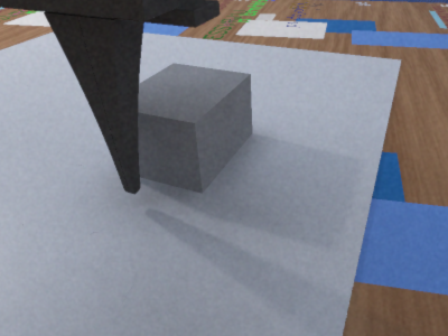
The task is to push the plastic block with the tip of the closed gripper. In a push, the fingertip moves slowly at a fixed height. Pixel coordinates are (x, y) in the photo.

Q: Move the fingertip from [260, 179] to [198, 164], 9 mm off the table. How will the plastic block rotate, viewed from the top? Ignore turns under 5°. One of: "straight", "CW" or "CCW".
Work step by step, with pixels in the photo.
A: In the photo, it goes mostly left.
The center of mass is at [186, 121]. Projected to the push's height, it's at [188, 139].
The push's line passes below the center of mass.
Pushing left, below the center of mass, turns it clockwise.
Answer: CW
